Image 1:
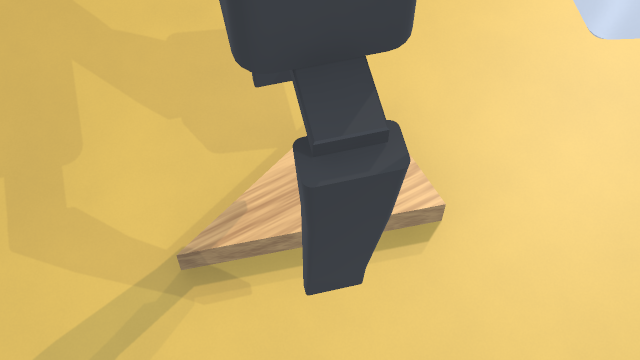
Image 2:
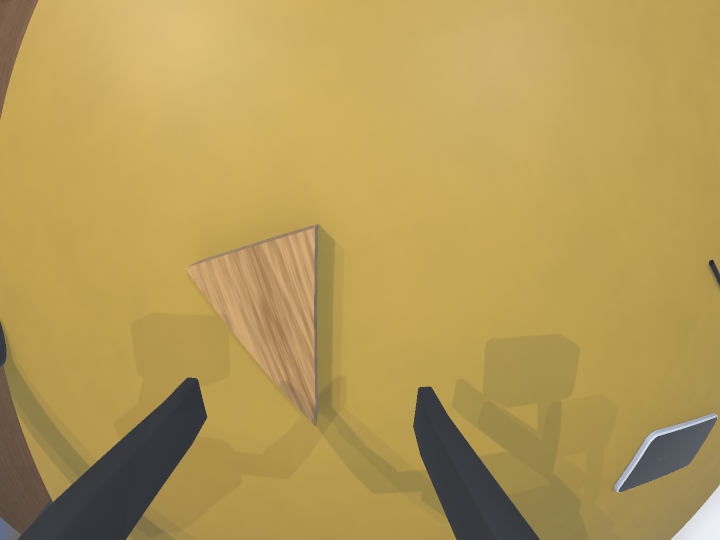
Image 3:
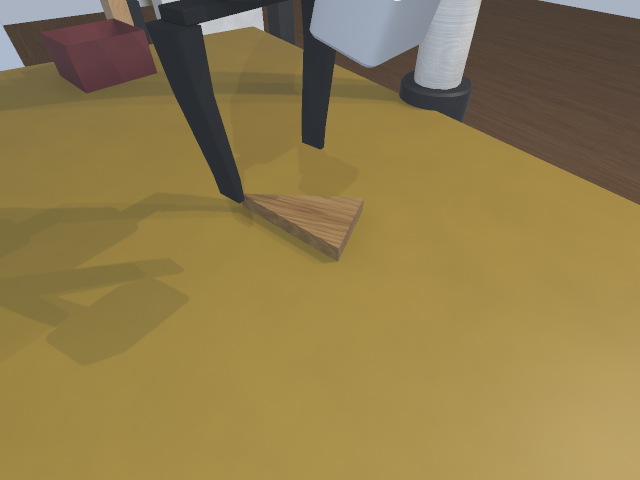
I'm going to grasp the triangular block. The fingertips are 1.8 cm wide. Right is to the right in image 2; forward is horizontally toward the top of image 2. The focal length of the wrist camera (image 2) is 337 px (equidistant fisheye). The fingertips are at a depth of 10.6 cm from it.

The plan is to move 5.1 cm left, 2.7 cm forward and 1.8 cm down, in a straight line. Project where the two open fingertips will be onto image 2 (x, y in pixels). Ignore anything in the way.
(107, 307) and (269, 317)

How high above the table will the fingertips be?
4.0 cm

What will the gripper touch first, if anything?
Nothing

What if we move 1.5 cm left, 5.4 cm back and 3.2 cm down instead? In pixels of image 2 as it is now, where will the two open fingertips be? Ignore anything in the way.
(222, 442) and (367, 451)

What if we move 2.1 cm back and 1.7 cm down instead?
(227, 415) and (404, 421)

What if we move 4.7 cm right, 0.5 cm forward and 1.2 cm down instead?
(333, 374) and (525, 366)

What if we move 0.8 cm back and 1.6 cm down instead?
(220, 393) and (407, 400)

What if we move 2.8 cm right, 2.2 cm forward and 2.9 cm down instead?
(286, 313) and (474, 314)

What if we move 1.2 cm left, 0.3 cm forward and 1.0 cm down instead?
(184, 375) and (378, 386)

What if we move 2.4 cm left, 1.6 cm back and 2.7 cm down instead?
(186, 388) and (347, 400)
